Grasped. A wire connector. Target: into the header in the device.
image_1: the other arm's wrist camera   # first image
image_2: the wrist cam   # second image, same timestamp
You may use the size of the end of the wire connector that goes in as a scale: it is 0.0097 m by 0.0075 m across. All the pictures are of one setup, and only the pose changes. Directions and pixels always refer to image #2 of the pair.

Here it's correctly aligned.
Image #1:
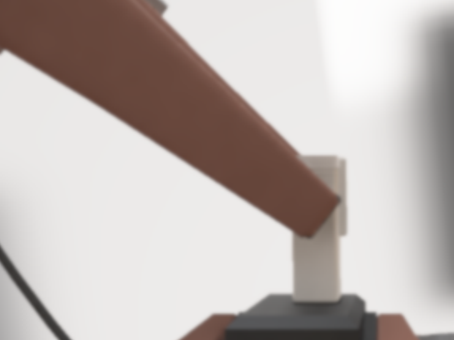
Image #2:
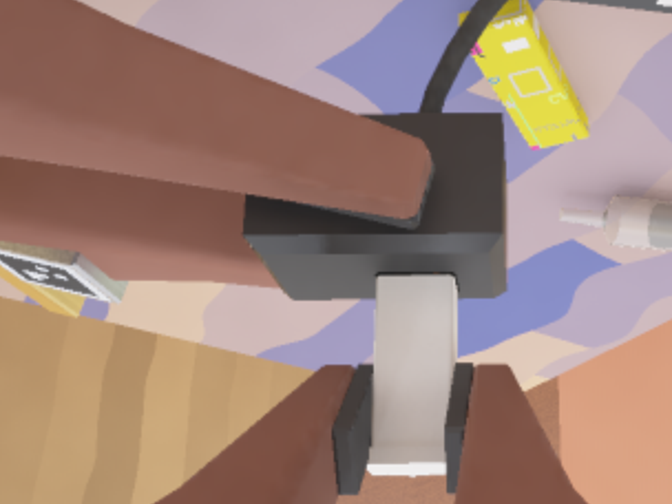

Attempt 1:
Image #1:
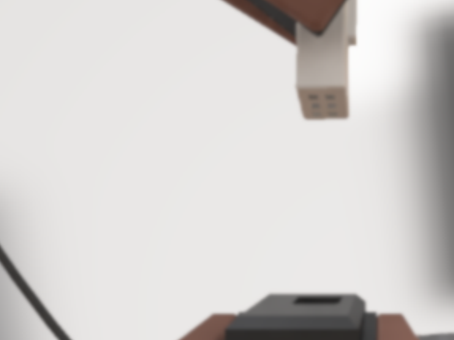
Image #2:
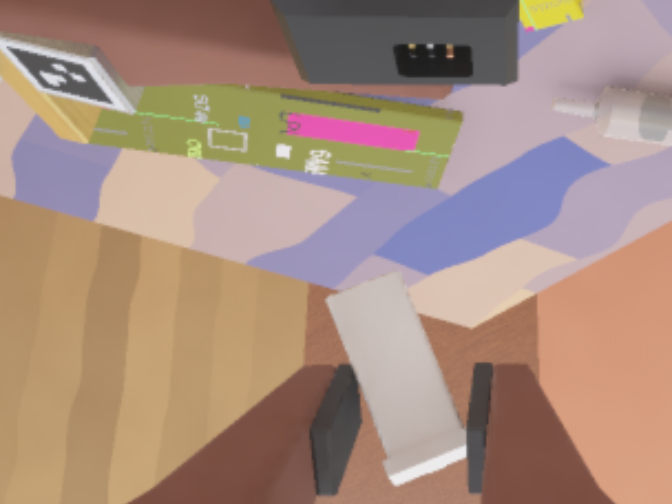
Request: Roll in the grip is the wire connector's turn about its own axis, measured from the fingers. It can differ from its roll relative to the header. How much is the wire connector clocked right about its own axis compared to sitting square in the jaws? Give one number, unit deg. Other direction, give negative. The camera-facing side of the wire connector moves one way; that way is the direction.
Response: 1.6

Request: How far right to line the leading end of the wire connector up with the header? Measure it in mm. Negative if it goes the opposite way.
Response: 8

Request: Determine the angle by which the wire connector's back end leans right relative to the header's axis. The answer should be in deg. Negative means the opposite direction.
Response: 22.2

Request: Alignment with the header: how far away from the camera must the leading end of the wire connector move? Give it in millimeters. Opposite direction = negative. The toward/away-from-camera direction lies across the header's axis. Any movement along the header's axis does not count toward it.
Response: -3

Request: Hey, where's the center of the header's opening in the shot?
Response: [434, 61]

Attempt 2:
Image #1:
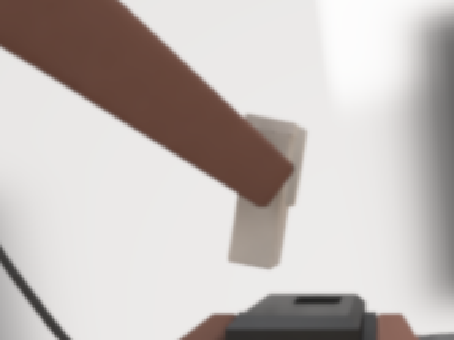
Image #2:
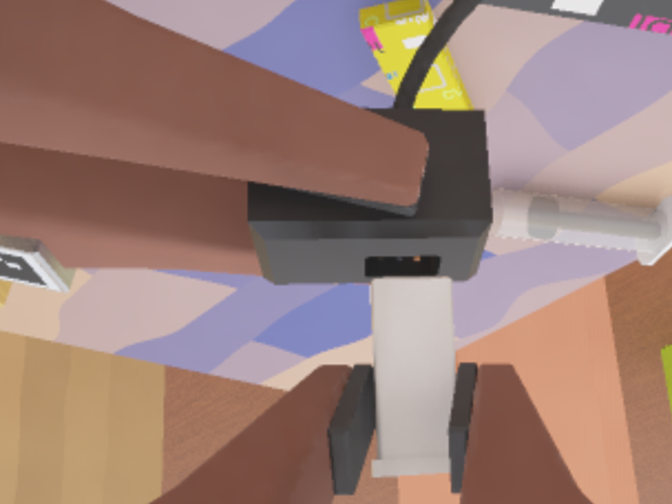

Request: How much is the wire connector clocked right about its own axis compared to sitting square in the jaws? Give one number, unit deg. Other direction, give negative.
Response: 10.7

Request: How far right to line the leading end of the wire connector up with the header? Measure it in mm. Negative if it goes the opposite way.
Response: -1

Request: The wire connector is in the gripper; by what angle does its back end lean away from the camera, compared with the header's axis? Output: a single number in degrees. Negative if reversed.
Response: 10.7

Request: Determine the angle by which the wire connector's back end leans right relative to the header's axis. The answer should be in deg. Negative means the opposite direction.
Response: -0.5

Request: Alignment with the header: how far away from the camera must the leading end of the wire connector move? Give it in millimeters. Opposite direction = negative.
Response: 11

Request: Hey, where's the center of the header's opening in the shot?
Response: [402, 266]

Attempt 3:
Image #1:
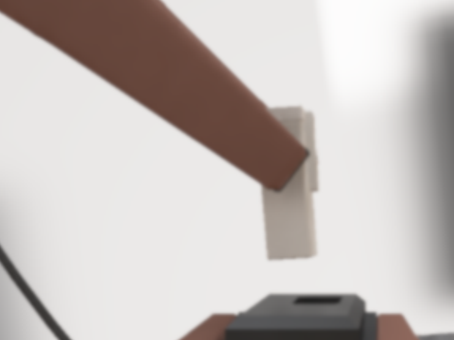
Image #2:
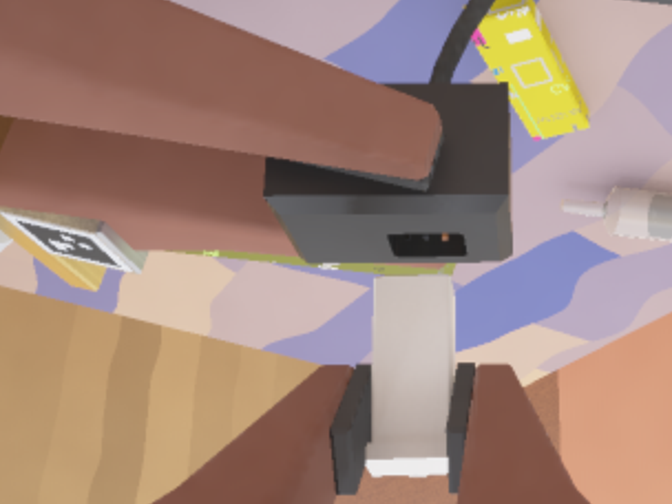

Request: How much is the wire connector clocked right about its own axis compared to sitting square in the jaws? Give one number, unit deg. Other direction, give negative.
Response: 0.0

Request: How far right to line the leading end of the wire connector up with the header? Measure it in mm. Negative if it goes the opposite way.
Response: 2

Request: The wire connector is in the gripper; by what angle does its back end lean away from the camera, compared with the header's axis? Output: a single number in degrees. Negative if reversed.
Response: -3.7

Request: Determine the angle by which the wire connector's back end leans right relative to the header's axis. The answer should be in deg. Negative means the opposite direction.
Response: 0.9

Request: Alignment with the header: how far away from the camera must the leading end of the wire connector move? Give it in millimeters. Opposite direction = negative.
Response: 4

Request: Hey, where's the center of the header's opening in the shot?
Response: [428, 245]

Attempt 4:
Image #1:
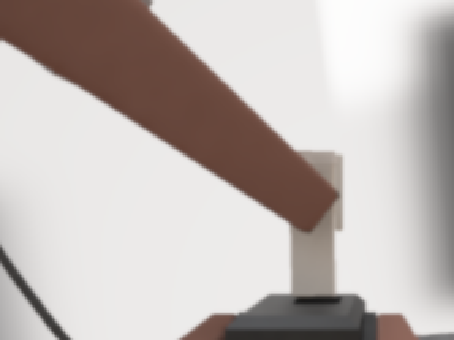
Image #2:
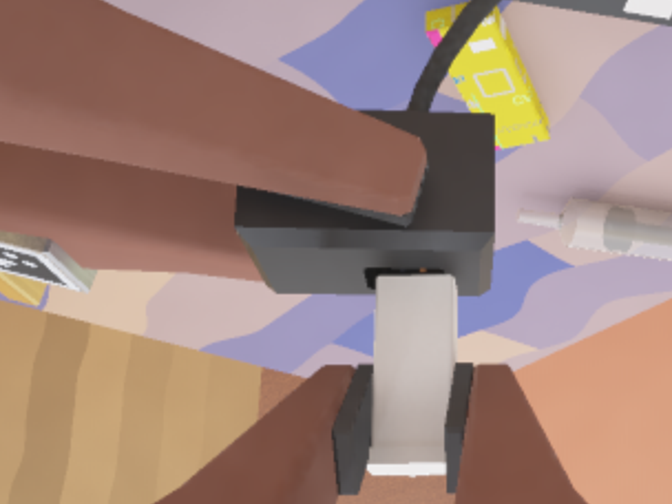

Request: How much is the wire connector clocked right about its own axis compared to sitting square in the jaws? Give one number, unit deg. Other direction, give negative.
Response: 0.0

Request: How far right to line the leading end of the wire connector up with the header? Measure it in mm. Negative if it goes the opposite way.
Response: -2

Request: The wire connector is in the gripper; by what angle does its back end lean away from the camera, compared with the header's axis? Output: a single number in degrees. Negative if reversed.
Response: 0.0

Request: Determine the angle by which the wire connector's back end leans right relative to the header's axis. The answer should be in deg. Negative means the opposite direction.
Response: 0.0

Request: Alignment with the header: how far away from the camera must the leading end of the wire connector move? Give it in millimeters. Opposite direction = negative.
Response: 1

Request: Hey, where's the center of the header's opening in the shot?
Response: [405, 279]

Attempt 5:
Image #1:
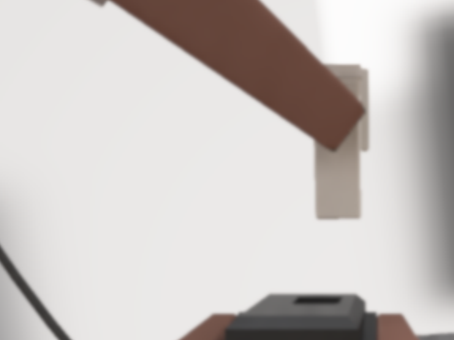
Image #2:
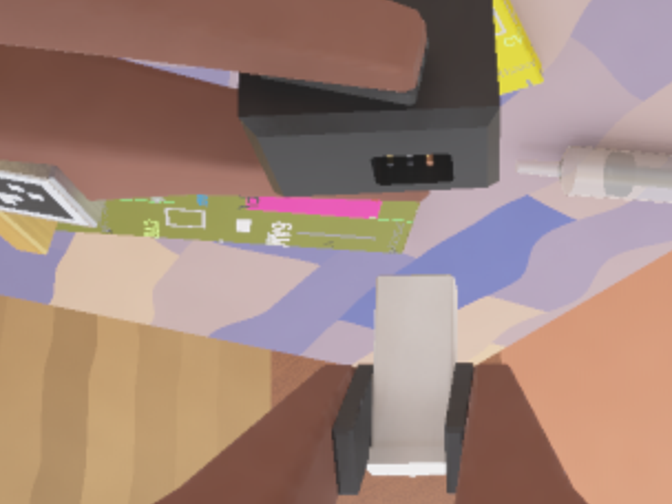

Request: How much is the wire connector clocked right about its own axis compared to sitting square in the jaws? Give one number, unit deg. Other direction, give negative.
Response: 0.0

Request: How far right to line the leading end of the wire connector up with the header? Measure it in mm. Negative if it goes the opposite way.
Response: 0

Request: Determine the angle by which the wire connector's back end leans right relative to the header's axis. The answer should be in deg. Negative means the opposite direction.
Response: -3.8

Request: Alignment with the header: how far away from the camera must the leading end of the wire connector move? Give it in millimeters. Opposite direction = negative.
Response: -4

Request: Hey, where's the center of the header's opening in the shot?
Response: [413, 169]
